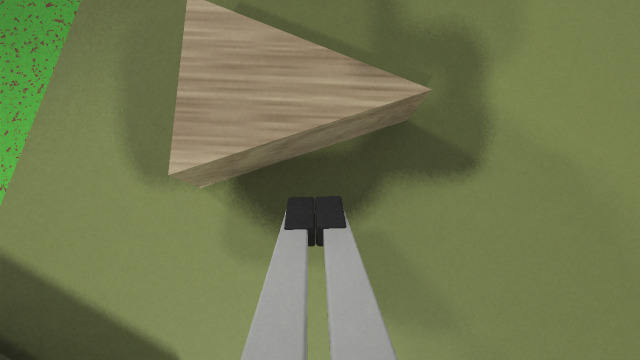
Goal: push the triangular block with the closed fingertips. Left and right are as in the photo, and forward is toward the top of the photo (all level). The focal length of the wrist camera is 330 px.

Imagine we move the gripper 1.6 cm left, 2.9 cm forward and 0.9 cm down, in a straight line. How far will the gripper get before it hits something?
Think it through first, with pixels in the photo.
Path of the gripper's tip: (314, 205) to (274, 135)
Height above the table: 1.4 cm to 0.5 cm
After 1.9 cm, a finger hits the triangular block at (267, 156).
Answer: About 1.9 cm

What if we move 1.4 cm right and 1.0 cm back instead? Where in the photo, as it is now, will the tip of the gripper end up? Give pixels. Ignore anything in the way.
(353, 234)

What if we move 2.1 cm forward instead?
(314, 149)

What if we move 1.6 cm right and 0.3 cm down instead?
(359, 206)
